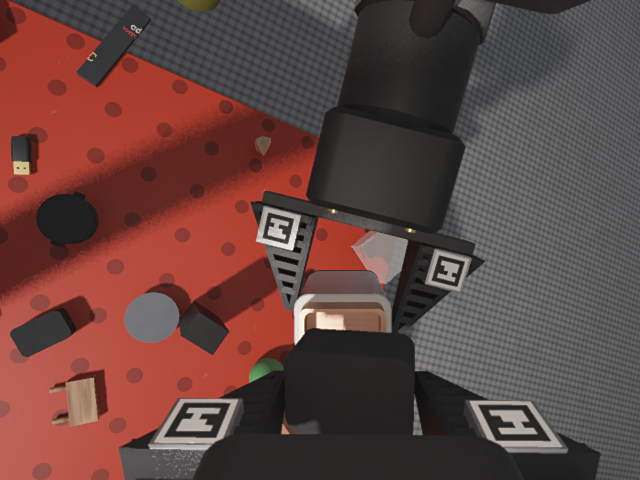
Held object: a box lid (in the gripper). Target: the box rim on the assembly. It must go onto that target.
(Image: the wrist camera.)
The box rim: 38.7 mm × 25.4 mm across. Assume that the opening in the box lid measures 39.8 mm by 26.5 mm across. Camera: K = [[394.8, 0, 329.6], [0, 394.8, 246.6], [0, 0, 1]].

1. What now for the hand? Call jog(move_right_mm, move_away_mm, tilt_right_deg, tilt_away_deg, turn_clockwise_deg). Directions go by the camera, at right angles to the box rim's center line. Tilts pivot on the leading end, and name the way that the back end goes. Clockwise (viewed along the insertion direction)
jog(-5.4, -2.4, 11, -3, 0)

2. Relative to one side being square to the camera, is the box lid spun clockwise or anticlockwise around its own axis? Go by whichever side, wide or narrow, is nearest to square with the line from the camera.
Anticlockwise

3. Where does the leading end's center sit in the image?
x=357, y=367

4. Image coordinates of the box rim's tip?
x=342, y=336

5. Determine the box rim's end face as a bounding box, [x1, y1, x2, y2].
[298, 308, 386, 364]

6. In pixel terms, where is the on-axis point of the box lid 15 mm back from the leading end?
x=350, y=387

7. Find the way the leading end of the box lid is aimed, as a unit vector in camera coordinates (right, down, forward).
[0.22, -0.15, 0.96]

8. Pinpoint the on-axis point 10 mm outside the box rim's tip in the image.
x=342, y=344

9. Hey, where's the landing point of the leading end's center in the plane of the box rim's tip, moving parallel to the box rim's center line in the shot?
x=355, y=341

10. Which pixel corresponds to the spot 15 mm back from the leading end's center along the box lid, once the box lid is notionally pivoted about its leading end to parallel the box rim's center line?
x=358, y=384
